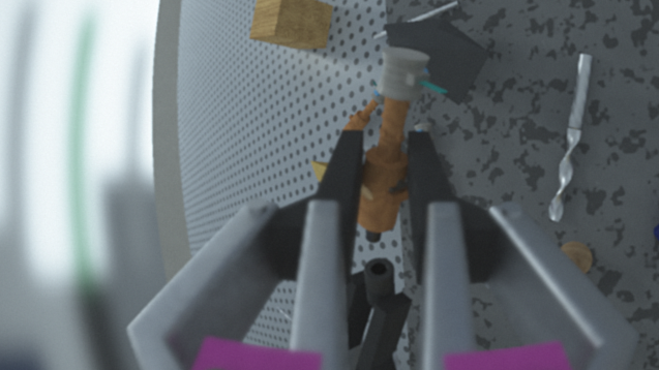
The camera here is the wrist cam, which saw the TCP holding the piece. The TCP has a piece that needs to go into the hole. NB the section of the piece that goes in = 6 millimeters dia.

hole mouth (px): (379, 268)
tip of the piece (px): (372, 238)
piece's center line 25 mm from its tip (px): (382, 185)
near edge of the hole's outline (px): (379, 274)
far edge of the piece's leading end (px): (372, 233)
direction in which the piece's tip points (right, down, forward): [-0.16, 0.90, 0.41]
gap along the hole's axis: 20.1 mm
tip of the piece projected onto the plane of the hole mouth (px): (375, 269)

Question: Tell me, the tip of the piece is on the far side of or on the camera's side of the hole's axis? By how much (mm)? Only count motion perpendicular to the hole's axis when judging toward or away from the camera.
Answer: 0.5 mm to the camera's side

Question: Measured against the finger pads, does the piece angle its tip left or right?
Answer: left

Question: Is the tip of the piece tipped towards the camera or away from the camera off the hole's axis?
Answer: towards
